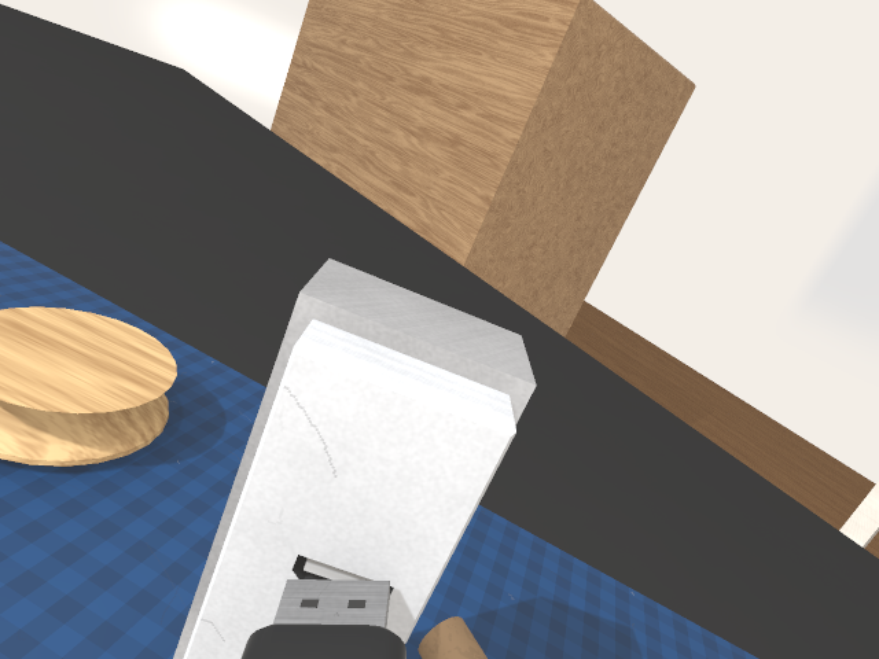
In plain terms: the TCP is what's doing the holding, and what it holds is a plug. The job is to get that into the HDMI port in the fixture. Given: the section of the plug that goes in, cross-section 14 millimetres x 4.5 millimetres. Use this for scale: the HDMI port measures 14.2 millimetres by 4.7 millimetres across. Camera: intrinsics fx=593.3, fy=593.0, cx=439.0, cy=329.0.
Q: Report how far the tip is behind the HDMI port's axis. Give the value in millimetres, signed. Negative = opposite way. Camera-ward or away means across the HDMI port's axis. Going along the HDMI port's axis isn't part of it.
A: 0.0

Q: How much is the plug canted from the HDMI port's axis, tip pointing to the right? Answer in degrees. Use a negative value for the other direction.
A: -1

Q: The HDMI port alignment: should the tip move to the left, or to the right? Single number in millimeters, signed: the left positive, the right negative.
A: +0.1

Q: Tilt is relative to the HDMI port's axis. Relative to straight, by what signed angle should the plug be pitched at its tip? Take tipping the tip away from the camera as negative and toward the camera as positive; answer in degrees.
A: -2°

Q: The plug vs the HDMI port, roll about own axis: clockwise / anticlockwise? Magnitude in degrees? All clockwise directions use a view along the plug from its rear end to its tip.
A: anticlockwise, 22°

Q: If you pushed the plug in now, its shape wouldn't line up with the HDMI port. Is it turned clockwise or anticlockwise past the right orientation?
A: It's turned anticlockwise past it.

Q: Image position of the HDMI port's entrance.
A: [341, 583]

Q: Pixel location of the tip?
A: [339, 591]

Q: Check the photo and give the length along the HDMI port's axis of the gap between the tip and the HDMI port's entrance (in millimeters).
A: 1.4 mm

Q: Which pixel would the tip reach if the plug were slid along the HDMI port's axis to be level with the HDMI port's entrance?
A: [341, 583]

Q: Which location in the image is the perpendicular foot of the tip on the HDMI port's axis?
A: [339, 590]
